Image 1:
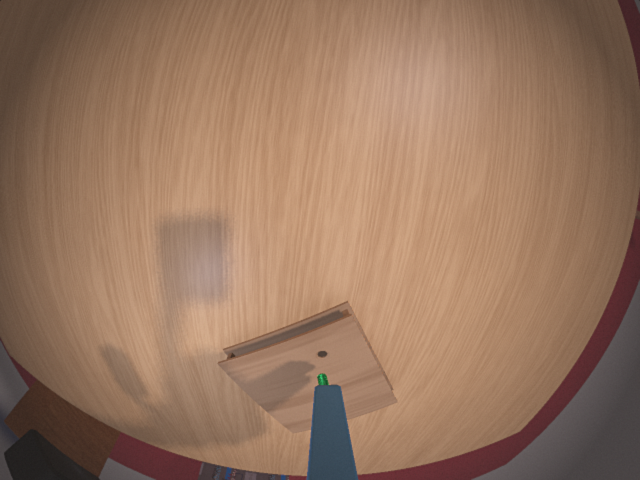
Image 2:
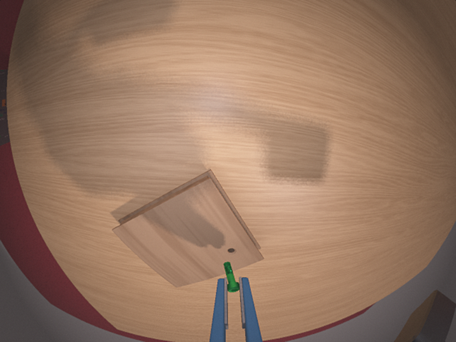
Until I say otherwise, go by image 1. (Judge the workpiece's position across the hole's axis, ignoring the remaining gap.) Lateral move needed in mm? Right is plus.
1.1 mm

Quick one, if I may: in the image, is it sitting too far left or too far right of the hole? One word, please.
left

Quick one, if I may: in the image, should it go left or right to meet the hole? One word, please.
right

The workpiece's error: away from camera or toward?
Away from the camera.
